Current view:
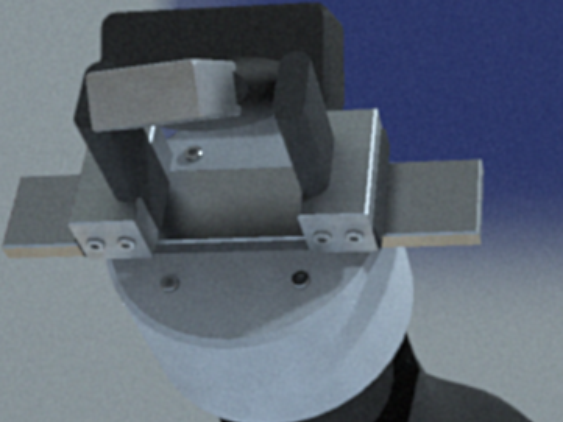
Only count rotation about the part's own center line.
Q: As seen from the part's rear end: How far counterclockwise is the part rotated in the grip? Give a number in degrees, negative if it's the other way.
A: -5

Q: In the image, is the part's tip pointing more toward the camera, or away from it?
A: toward

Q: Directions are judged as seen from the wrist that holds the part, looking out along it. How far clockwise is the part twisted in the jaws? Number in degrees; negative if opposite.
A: +5
